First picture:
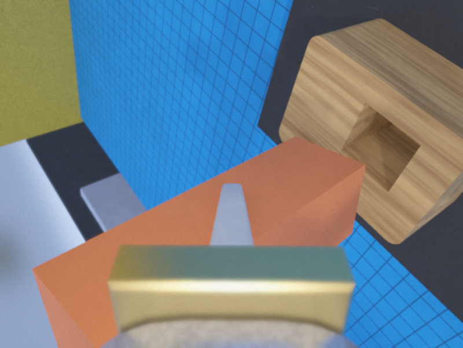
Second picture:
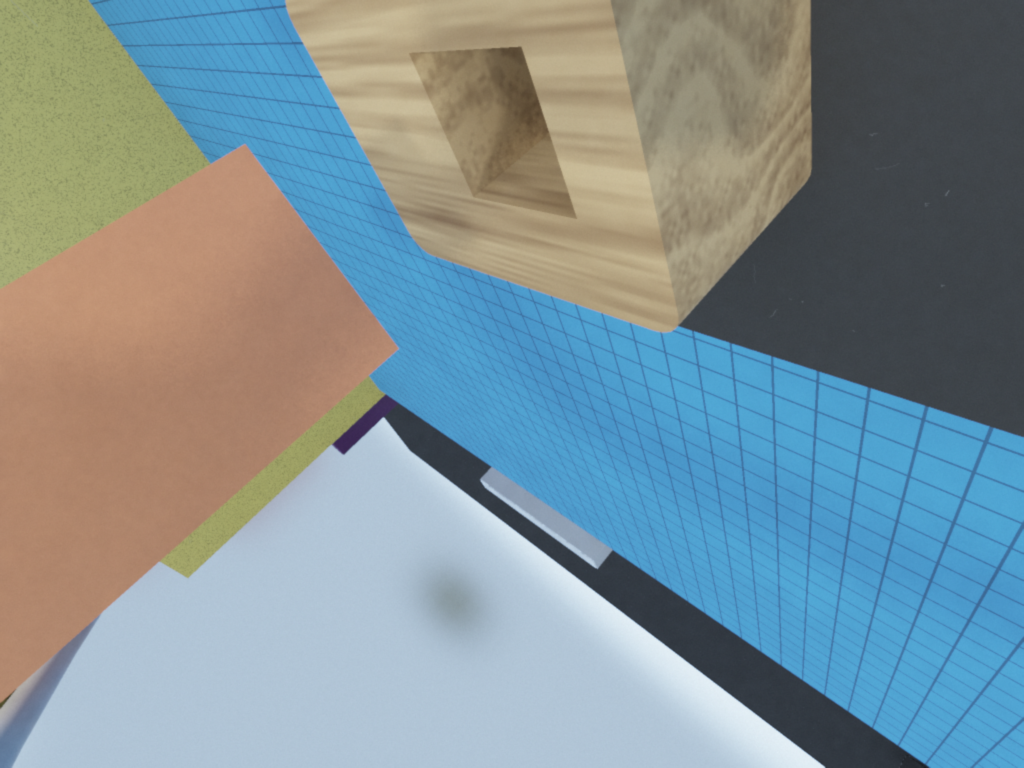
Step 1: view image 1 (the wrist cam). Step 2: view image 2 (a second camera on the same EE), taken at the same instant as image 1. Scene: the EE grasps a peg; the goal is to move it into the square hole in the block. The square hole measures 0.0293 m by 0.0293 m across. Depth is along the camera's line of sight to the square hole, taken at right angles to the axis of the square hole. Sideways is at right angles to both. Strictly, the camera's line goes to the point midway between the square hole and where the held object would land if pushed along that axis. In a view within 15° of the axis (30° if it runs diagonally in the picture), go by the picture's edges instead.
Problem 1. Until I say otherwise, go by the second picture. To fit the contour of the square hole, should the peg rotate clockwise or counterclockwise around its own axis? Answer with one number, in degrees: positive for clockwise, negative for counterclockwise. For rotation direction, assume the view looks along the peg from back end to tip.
18

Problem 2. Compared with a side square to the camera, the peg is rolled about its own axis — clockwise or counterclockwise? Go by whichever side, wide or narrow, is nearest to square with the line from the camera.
clockwise

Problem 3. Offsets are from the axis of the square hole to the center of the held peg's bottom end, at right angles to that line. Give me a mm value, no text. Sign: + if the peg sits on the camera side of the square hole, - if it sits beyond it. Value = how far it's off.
7.0

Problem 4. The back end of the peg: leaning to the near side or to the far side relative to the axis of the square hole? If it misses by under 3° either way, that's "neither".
near side

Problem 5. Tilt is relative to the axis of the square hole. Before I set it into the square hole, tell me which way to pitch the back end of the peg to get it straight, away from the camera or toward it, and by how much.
Away from the camera by 6°

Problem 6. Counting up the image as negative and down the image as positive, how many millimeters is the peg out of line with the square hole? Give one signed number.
-3.2 mm

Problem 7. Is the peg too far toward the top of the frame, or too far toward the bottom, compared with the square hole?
Too far toward the top

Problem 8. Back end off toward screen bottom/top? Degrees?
Toward screen top, 2°

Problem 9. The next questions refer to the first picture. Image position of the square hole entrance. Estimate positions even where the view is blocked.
(377, 148)

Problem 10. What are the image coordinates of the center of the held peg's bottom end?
(323, 184)

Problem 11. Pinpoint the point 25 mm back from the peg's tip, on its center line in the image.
(280, 212)

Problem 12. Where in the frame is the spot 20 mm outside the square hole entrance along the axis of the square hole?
(348, 164)

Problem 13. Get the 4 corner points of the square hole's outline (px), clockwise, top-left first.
(365, 102), (420, 145), (388, 192), (340, 150)

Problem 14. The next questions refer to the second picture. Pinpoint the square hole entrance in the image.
(493, 136)

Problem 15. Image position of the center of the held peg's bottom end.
(292, 268)

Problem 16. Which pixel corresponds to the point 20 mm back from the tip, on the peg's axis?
(168, 358)

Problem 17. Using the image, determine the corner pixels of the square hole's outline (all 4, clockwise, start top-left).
(408, 52), (521, 46), (577, 219), (473, 197)

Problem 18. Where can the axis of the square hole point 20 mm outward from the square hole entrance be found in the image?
(411, 202)

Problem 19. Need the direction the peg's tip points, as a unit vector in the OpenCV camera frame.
[0.63, -0.65, 0.42]

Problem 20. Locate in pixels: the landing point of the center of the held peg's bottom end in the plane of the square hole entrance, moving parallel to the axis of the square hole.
(500, 104)

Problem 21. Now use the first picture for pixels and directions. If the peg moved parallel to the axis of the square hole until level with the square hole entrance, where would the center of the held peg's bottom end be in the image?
(392, 146)

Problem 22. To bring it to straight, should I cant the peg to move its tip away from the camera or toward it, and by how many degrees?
Tip toward the camera, 6°

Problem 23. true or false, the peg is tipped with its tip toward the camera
false
